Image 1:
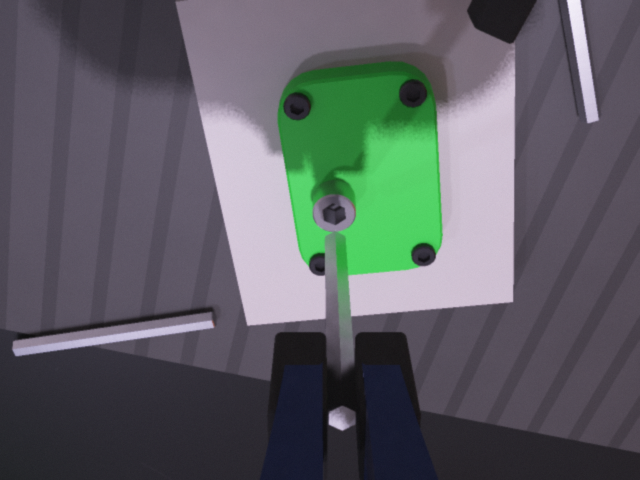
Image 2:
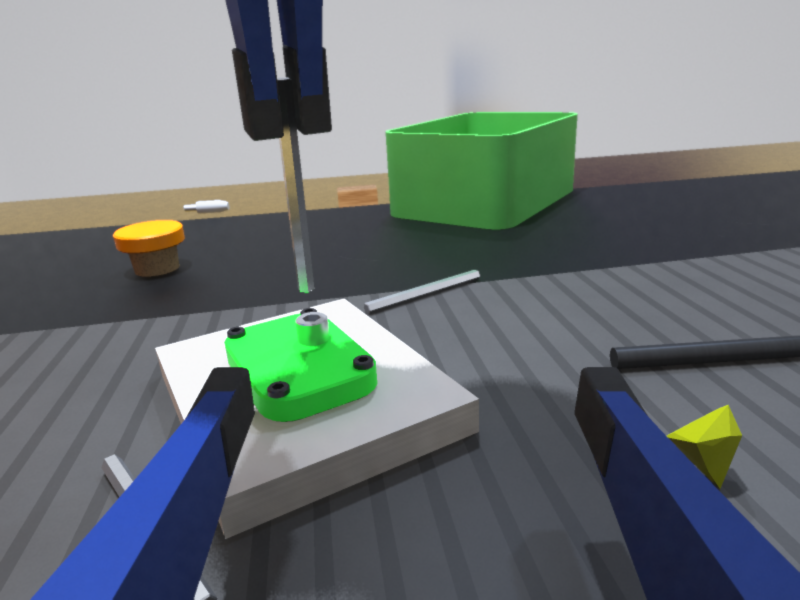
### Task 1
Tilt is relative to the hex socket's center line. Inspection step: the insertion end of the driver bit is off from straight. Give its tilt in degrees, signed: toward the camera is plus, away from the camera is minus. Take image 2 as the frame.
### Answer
-7.1°
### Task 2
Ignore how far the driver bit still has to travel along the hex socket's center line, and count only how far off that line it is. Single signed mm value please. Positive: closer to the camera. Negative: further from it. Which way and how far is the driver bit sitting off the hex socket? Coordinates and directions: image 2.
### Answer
-1
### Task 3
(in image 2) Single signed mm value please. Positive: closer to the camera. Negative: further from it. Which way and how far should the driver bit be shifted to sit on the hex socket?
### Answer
1
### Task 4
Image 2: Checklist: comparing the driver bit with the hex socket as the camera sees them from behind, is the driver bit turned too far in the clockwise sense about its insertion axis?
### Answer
Yes
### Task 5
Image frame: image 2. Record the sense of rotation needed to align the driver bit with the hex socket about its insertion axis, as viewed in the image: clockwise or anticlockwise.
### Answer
anticlockwise
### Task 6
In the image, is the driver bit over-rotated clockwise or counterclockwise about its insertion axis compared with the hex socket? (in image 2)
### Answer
clockwise
